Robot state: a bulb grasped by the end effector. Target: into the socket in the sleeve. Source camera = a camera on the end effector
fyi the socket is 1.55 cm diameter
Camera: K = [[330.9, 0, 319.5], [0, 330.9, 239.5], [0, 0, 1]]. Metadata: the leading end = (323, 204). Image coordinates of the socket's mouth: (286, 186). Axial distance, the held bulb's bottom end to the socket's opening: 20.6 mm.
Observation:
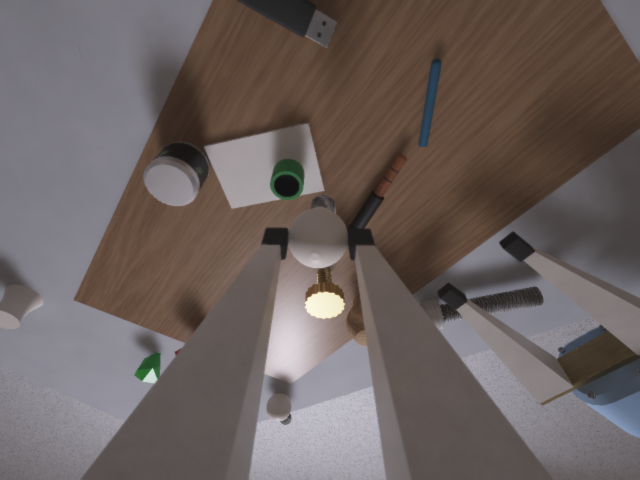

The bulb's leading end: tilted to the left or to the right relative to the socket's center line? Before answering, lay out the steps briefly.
Leading end at (323, 204)
30 mm back along its center line: (318, 236)
If it were straight, that would be at (324, 237)
The difference has a component of 6.0 px to the left
At about 2.09 px/mm, that's 6.0 / 2.09 = 2.9 mm
Its rear end leans asin(2.9 / 30) = 6° that way, so its leading end points to the right
=> Right
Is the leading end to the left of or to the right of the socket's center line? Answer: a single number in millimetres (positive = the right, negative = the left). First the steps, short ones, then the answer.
Leading end at (323, 204), socket at (286, 186)
Gap along the axis ≈ 20.6 mm
Pushed straight in, it lands at (323, 186)
Its miss has a component of 36.3 px to the right
Scale that way ≈ 1.68 px/mm
Offset = 36.3 / 1.68 = 21.6 mm
=> +21.6
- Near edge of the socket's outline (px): (287, 174)
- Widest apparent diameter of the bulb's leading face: 24 px
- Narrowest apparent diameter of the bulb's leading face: 21 px
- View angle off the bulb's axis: 31°
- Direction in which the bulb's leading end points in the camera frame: [0.09, -0.60, 0.80]
